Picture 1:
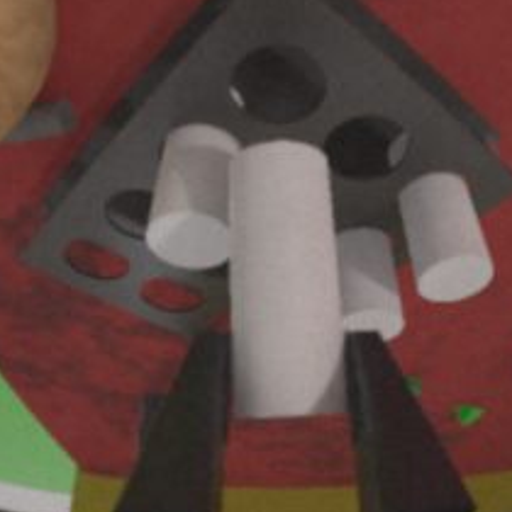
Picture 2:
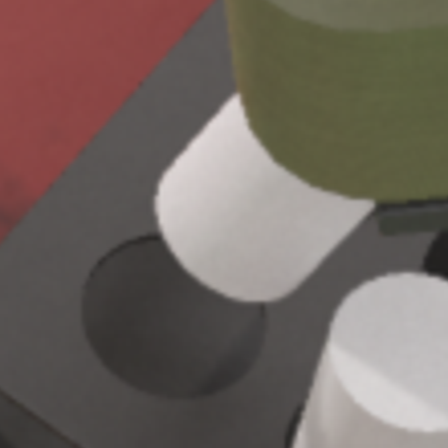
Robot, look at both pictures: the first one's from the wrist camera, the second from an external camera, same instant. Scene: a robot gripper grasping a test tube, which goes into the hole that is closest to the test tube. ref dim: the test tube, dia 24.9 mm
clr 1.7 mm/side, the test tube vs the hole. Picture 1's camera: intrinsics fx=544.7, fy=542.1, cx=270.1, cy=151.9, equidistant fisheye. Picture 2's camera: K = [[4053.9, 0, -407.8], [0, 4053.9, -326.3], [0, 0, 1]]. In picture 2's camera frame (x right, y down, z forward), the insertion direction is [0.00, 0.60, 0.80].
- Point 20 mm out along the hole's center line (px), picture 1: [279, 130]
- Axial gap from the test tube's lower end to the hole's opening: 26.9 mm
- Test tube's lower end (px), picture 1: [277, 162]
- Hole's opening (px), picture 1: [278, 86]
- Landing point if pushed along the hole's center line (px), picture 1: [276, 100]
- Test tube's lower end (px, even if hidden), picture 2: [230, 230]
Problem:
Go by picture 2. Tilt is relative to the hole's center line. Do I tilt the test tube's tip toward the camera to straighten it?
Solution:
No.
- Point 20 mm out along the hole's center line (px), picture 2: [189, 251]
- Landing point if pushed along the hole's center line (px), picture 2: [207, 316]
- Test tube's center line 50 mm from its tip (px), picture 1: [288, 360]
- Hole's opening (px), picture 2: [173, 315]
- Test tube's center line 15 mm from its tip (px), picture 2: [278, 178]
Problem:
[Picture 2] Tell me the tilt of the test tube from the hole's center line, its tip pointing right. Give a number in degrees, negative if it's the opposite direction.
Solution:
-18.4
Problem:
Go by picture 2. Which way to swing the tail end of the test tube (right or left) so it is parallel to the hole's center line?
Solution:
Left
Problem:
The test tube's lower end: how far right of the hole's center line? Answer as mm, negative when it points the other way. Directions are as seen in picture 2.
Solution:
+5.0
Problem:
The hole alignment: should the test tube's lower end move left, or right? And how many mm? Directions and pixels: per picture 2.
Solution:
Left, 5.0 mm
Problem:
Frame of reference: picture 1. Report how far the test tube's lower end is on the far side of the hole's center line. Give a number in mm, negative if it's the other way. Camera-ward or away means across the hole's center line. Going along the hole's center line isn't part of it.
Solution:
+5.1
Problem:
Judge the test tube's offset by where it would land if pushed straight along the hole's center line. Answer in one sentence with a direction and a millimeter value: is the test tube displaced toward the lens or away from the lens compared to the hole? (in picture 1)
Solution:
It is displaced 5.1 mm away from the lens.
